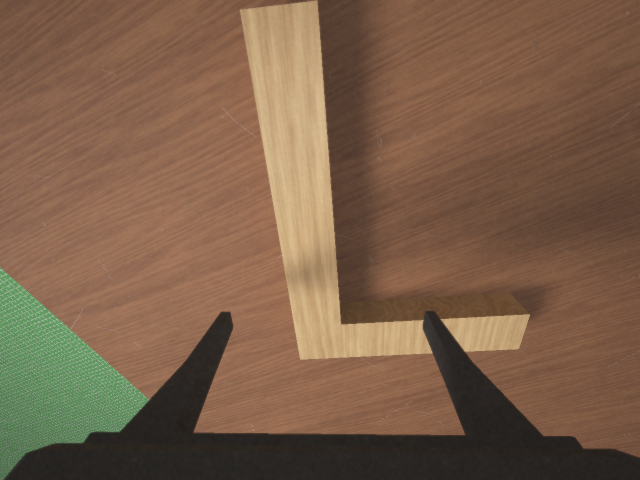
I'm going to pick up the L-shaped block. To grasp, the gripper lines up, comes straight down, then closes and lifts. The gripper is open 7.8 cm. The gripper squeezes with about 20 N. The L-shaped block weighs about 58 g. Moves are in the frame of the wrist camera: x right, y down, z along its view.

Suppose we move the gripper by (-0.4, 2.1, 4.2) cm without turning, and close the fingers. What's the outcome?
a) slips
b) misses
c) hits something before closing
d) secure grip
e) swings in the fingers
c
